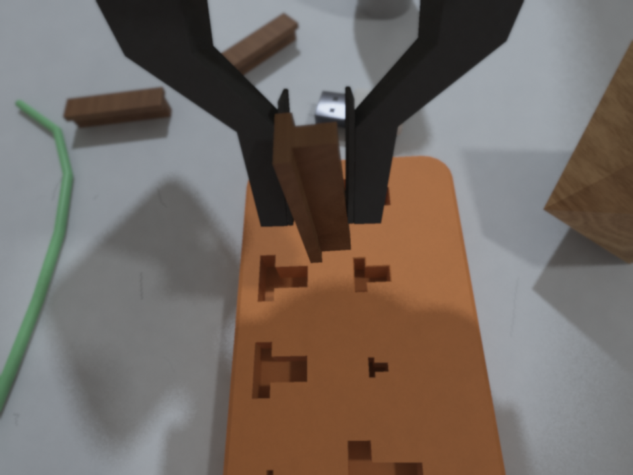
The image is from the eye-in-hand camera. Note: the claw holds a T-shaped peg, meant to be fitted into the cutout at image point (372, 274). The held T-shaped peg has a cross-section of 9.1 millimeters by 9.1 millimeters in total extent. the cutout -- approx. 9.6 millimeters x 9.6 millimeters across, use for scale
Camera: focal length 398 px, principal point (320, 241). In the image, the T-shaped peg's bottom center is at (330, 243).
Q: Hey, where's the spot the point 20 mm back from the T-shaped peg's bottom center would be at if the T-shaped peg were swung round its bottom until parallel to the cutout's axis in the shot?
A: (324, 196)
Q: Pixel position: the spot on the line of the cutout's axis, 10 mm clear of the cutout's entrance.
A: (373, 260)
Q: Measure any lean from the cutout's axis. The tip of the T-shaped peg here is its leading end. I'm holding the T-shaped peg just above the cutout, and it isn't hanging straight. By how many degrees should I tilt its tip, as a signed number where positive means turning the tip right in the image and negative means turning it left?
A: -3°
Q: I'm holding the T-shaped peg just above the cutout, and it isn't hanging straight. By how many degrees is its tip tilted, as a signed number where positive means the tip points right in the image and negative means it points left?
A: 3°
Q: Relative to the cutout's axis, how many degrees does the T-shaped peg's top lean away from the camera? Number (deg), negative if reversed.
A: 0
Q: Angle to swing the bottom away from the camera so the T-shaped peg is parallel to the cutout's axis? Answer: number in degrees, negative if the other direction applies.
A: 0
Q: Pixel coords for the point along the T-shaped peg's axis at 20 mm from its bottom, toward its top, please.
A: (319, 196)
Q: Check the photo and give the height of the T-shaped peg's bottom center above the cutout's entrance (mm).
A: 21
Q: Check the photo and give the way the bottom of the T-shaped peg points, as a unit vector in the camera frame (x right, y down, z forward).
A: [0.12, 0.42, 0.90]
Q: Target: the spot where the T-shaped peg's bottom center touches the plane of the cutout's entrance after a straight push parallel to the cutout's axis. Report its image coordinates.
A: (334, 275)
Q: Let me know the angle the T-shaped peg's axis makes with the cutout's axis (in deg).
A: 3
